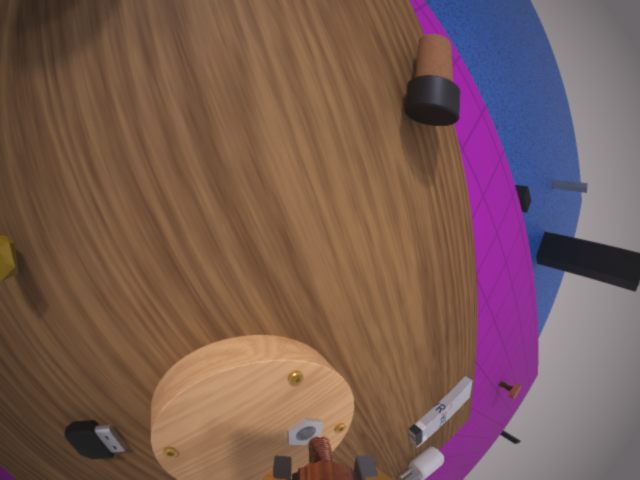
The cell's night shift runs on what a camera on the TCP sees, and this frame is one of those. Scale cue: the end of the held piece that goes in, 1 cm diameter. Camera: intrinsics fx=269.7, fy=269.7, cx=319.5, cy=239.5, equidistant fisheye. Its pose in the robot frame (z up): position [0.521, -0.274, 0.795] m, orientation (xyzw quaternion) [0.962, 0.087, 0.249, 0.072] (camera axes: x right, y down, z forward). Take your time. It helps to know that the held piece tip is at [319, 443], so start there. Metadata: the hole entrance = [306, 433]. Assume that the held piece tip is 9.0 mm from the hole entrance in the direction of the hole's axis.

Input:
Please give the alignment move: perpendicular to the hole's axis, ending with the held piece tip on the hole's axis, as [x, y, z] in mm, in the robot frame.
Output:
[-1.8, -2.3, 0.0]

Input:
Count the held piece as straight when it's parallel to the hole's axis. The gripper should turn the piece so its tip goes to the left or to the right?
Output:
So the tip goes to the left.

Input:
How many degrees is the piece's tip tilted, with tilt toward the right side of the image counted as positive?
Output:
18°

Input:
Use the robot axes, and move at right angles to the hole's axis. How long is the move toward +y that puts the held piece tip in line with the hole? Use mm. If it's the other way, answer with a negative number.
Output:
-2.3

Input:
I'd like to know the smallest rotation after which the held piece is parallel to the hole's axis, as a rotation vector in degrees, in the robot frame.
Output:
[9, 27, 0]

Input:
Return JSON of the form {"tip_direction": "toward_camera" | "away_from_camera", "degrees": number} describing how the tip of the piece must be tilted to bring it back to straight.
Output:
{"tip_direction": "toward_camera", "degrees": 22}

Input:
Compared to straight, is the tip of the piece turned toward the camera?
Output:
No

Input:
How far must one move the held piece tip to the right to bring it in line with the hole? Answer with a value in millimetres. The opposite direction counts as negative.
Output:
-2.7

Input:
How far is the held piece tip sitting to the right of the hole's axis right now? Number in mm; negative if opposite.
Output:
2.7

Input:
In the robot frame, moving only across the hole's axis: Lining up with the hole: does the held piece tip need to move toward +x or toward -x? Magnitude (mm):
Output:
1.8 mm -x

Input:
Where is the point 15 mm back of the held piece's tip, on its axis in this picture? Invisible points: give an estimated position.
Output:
[321, 464]

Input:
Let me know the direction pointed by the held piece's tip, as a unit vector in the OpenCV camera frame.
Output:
[-0.06, 0.05, 1.00]

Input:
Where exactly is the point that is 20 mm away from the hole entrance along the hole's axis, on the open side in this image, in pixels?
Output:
[326, 464]

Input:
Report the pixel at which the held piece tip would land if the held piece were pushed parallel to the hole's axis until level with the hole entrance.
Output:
[310, 429]

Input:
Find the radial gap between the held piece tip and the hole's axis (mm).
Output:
2.9
